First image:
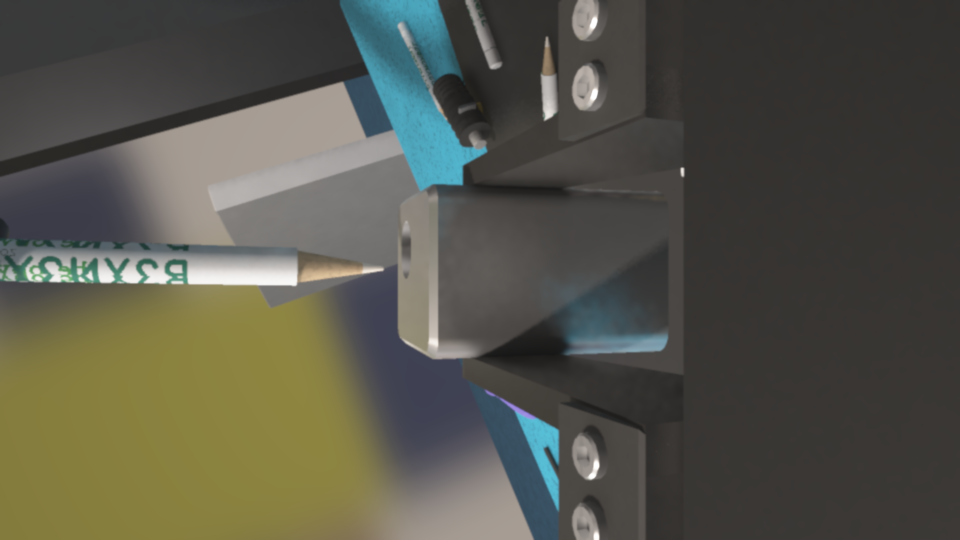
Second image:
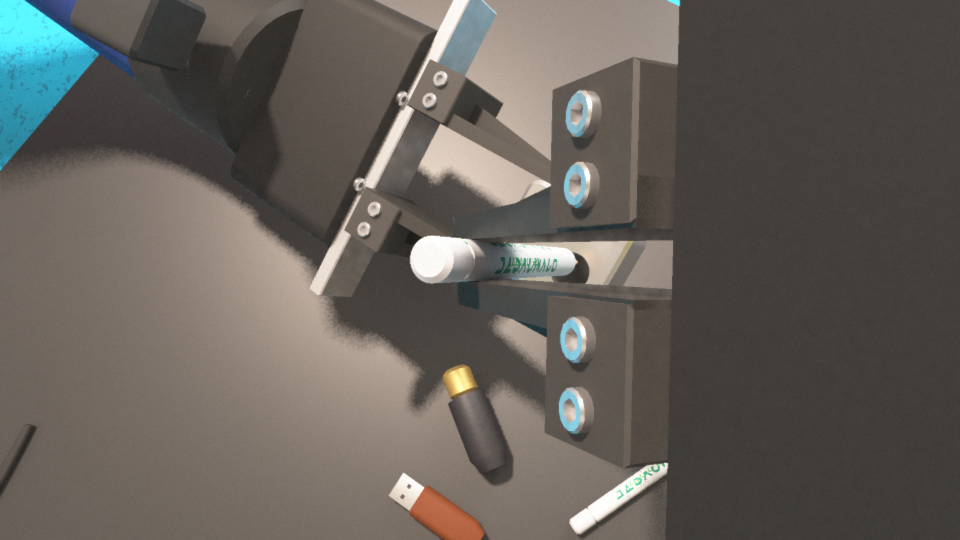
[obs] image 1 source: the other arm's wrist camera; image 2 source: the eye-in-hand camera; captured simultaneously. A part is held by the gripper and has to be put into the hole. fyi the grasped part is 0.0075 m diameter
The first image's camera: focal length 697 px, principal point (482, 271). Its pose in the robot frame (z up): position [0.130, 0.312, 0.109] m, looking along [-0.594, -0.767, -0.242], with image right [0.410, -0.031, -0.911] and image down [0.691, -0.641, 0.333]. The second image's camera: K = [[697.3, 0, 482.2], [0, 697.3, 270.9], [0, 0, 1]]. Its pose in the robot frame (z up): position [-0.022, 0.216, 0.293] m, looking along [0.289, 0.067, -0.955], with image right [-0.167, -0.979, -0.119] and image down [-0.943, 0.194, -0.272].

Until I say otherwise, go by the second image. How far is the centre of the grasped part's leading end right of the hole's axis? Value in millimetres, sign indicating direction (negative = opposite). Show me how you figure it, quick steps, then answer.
Leading end at (576, 262), hole at (569, 271)
Gap along the axis ≈ 4.6 mm
Pushed straight in, it lands at (578, 262)
Its miss has a component of 9.0 px right
Scale that way ≈ 3.27 px/mm
Offset = 9.0 / 3.27 = 2.8 mm
Answer: 2.8
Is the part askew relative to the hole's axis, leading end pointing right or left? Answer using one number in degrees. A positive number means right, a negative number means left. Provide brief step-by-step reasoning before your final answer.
Leading end at (576, 262)
50 mm back along its center line: (527, 261)
If it were straight, that would be at (536, 261)
The difference has a component of 8.8 px left
At about 4.25 px/mm, that's 8.8 / 4.25 = 2.1 mm
Its rear end leans asin(2.1 / 50) = 2° that way, so its leading end points right
Answer: 2
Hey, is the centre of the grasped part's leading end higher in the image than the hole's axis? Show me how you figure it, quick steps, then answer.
Leading end at (576, 262), hole at (569, 271)
Gap along the axis ≈ 4.6 mm
Pushed straight in, it lands at (578, 262)
Its miss has a component of 9.3 px up in the image
Scale that way ≈ 3.29 px/mm
Offset = 9.3 / 3.29 = 2.8 mm
Answer: Yes
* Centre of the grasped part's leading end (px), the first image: (383, 268)
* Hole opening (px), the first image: (406, 250)
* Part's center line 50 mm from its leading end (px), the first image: (114, 262)
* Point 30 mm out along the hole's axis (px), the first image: (254, 248)
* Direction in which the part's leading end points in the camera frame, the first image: [0.95, 0.02, 0.31]
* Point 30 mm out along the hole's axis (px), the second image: (548, 272)
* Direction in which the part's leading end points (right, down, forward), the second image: [0.35, -0.01, 0.94]
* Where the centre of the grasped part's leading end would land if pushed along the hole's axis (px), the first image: (405, 268)
